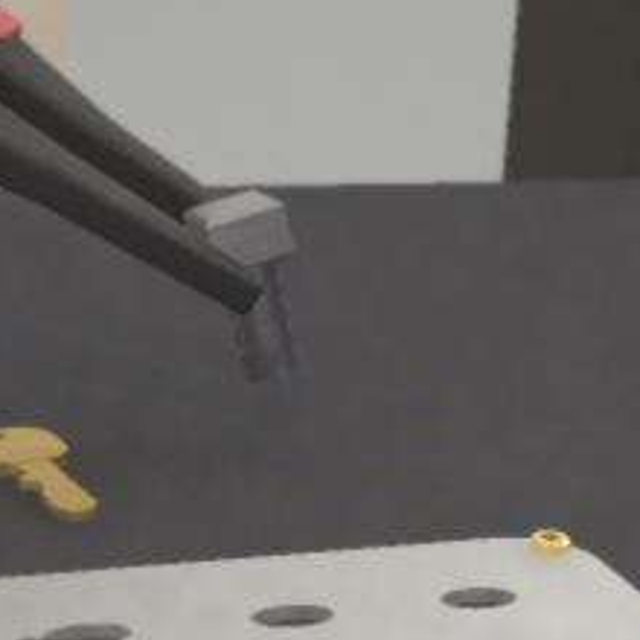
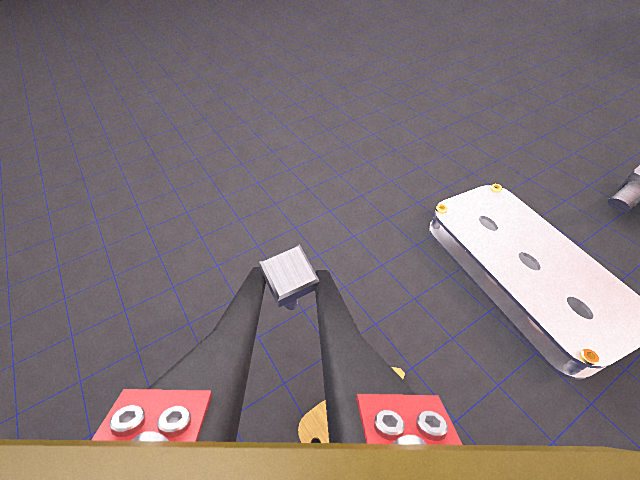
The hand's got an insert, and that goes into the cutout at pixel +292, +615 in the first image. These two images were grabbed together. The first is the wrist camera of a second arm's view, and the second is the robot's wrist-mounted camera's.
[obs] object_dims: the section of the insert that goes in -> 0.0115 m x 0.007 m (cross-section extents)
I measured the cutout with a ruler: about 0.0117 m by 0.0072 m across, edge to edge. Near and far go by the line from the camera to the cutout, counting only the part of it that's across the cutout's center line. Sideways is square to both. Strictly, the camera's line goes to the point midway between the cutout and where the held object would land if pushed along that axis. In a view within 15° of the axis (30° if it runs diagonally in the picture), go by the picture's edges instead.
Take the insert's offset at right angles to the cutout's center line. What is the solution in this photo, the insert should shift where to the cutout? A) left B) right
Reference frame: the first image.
B
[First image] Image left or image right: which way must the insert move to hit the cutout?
Image right
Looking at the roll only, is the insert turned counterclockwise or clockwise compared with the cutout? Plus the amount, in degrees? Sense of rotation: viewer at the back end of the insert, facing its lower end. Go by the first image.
counterclockwise, 3 degrees
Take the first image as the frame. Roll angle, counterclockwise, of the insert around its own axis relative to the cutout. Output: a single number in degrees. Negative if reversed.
+3
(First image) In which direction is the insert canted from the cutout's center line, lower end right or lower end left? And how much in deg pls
right, 15 degrees
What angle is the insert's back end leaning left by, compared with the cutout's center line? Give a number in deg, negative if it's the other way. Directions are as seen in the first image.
+15
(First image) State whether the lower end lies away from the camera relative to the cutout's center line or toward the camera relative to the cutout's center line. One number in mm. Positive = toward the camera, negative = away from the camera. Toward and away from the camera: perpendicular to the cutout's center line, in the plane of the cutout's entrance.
-116
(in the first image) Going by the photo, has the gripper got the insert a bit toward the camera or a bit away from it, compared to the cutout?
A bit away from the camera, 116 mm.
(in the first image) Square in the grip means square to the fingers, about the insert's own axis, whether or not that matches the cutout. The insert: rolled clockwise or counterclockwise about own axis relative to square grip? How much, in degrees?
counterclockwise, 28 degrees
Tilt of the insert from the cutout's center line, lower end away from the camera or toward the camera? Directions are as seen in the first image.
away
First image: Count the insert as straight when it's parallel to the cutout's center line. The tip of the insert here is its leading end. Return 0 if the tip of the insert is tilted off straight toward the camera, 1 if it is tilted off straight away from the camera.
1
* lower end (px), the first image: [273, 373]
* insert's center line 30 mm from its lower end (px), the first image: [238, 233]
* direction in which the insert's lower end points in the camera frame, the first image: [0.19, 0.88, 0.44]
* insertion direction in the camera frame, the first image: [-0.07, 0.93, 0.36]
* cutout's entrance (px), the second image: [529, 261]
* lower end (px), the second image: [288, 298]
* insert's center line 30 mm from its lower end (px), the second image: [289, 275]
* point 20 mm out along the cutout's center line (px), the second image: [550, 233]
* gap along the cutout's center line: 2 mm
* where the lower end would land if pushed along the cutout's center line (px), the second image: [288, 300]
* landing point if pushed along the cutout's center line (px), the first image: [273, 382]
